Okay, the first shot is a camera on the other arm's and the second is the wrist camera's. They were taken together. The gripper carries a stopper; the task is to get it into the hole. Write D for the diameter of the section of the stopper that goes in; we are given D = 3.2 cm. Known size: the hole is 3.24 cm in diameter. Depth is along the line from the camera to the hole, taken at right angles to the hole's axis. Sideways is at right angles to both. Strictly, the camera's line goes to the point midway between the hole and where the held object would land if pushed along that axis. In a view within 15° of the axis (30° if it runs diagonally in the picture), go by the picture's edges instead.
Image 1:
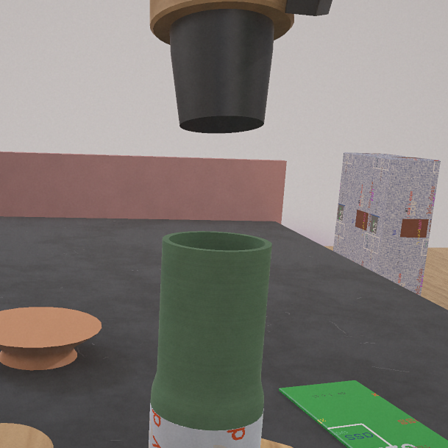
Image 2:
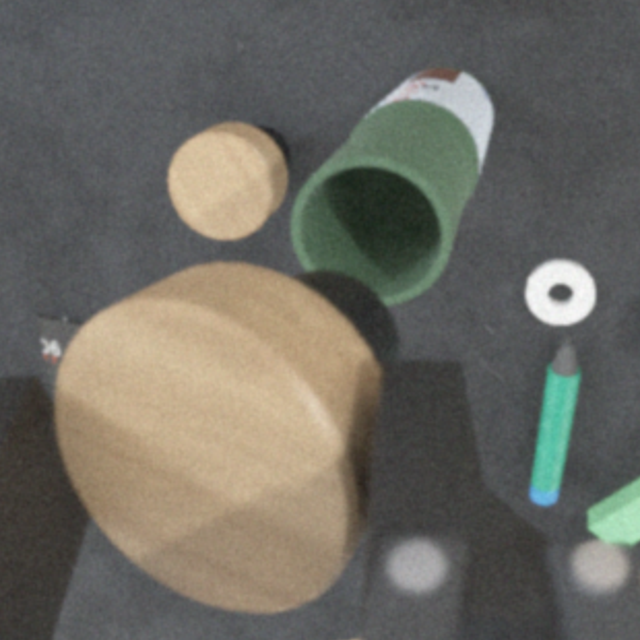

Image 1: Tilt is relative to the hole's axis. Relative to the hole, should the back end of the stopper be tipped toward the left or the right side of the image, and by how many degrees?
Toward the right side, 4 degrees
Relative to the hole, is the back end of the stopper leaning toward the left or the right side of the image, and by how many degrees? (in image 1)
Toward the left side, 4 degrees
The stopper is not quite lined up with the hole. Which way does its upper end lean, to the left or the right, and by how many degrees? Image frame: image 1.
To the left, 4°
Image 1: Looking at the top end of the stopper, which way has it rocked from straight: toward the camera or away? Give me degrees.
Away from the camera, 12°
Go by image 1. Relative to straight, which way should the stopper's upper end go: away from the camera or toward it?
Its upper end should go toward the camera.
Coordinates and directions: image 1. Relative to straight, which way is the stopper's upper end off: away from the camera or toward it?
Its upper end is off away from the camera.
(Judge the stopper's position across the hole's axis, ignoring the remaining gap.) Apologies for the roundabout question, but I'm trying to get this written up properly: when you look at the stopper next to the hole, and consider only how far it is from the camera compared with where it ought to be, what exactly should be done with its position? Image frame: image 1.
Move it farther from the camera
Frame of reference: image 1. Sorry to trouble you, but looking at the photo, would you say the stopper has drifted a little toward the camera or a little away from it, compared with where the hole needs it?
toward
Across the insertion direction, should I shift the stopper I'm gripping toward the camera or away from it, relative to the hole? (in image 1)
I should shift it away from the camera.
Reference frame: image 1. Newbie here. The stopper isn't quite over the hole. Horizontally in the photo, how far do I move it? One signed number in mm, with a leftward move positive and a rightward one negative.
-0.8 mm
